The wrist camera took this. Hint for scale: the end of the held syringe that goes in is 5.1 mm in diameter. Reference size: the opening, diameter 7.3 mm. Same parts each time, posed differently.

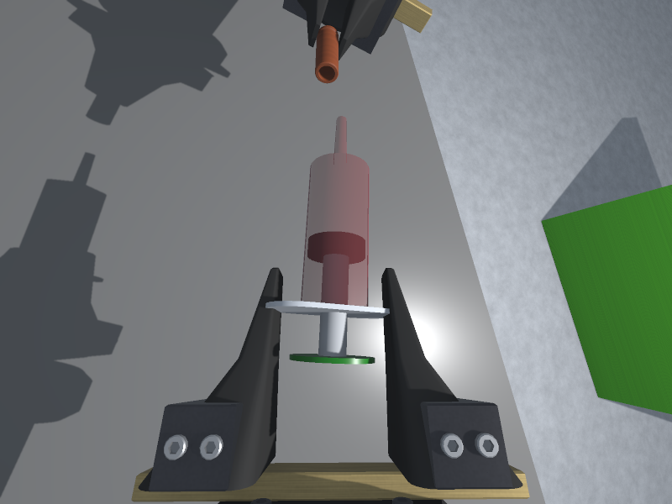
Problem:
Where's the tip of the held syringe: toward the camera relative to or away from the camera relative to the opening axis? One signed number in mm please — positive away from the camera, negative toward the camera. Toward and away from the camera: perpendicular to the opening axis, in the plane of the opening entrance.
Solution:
0.6
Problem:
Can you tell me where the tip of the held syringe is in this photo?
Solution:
[341, 119]
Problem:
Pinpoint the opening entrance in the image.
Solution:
[326, 73]
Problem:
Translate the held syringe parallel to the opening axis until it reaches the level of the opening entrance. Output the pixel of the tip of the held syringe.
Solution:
[341, 75]

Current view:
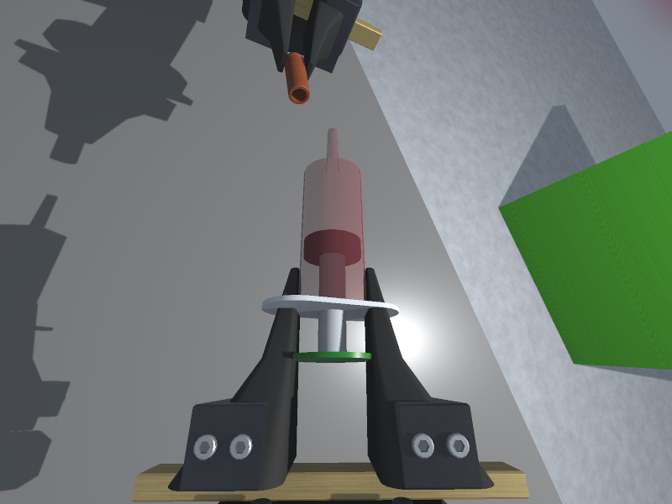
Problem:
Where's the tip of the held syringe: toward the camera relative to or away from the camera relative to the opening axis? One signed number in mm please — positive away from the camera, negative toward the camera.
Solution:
-2.8
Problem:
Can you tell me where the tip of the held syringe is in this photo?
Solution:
[332, 131]
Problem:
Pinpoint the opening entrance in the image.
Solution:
[299, 95]
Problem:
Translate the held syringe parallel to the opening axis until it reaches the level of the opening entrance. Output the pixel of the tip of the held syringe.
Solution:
[323, 85]

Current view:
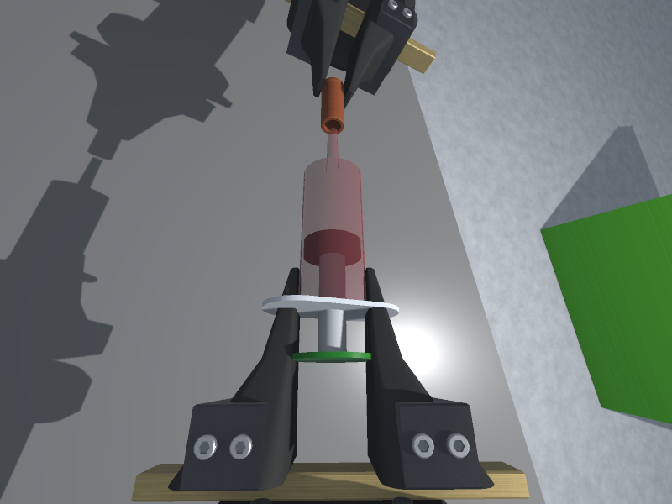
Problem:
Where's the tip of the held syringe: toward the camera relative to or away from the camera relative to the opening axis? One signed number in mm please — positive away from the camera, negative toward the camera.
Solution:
0.0
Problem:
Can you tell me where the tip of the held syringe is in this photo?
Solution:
[332, 131]
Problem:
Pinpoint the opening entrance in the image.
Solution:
[332, 126]
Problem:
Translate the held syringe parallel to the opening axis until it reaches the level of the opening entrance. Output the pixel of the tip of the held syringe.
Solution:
[332, 126]

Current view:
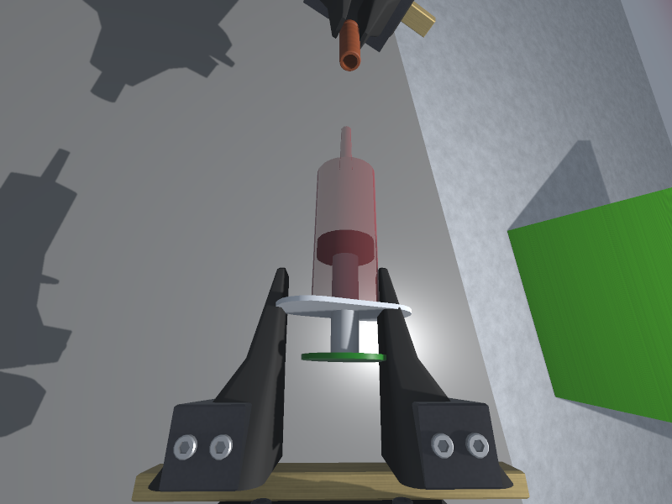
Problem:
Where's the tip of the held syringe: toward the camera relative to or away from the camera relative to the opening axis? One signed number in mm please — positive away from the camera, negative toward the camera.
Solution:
-1.1
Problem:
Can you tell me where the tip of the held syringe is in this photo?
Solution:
[346, 129]
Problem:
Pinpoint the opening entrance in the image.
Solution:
[350, 61]
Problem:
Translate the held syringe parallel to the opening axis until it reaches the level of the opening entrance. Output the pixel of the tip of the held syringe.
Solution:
[344, 60]

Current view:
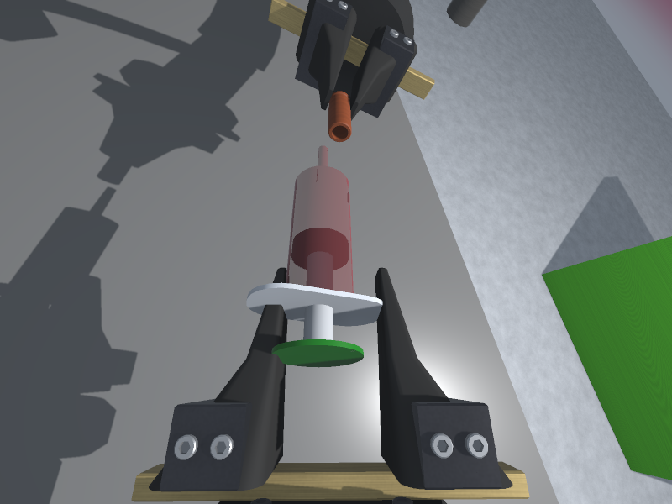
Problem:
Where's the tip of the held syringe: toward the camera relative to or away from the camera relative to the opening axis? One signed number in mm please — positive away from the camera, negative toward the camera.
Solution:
7.4
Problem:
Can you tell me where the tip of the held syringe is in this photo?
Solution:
[323, 149]
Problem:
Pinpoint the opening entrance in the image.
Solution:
[339, 132]
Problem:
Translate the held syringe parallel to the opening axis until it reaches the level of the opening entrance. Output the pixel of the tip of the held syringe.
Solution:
[323, 146]

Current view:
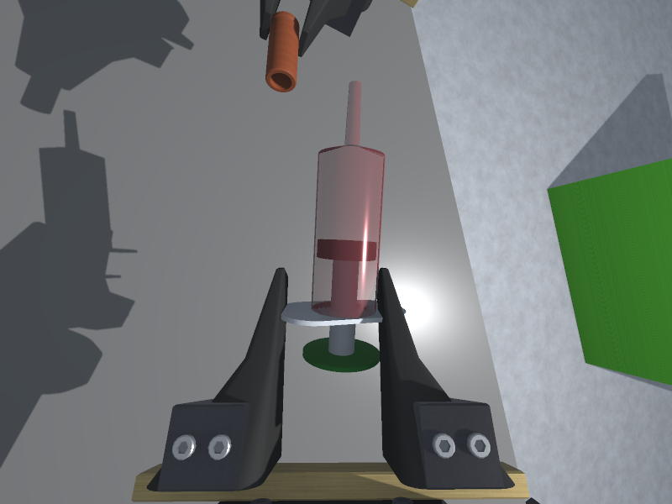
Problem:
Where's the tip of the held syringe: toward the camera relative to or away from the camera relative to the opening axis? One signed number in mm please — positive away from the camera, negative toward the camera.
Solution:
-2.5
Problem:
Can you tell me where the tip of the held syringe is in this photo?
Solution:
[355, 83]
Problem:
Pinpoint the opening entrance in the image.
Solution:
[280, 81]
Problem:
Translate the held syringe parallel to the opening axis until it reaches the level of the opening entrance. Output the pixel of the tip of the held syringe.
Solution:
[355, 81]

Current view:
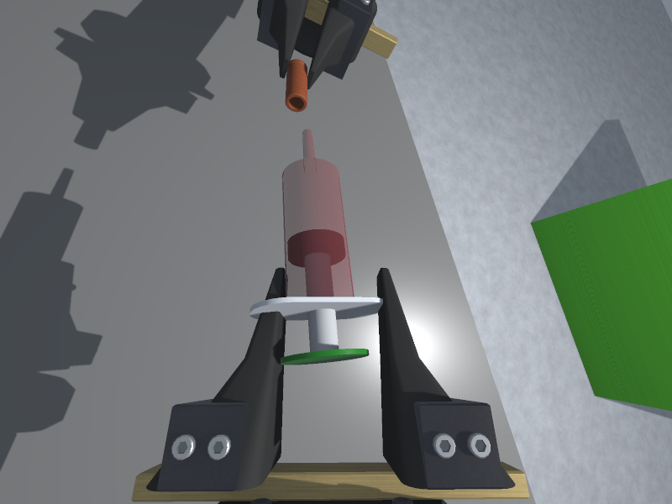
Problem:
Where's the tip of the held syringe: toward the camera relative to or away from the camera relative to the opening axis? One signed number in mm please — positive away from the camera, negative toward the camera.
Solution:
-4.9
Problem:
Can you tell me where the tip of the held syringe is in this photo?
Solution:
[307, 132]
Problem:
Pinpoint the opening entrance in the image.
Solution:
[296, 103]
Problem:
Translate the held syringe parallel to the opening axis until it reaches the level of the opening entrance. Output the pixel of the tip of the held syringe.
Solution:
[307, 95]

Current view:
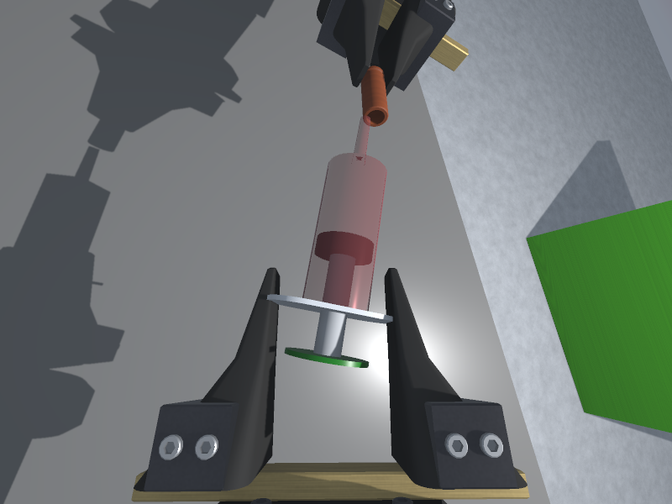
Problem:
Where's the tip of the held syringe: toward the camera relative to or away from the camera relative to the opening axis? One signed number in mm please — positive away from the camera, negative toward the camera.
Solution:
-0.9
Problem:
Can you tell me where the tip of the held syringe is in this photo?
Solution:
[365, 119]
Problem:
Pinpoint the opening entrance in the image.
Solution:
[375, 117]
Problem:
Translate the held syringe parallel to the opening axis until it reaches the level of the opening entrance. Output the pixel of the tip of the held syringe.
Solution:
[365, 117]
